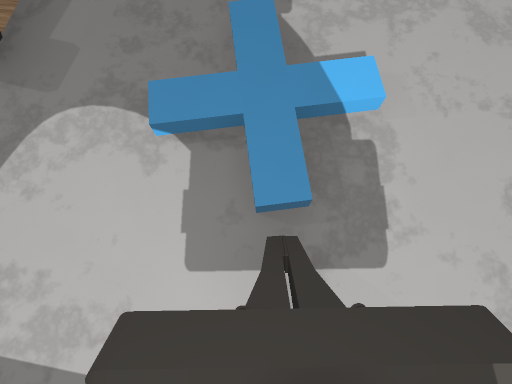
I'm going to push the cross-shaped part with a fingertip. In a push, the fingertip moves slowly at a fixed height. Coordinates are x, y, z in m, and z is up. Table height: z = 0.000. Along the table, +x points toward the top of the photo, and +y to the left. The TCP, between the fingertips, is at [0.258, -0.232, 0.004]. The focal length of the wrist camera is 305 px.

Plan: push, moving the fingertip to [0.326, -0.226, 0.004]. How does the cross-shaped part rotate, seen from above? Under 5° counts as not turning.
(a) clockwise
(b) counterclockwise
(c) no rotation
c
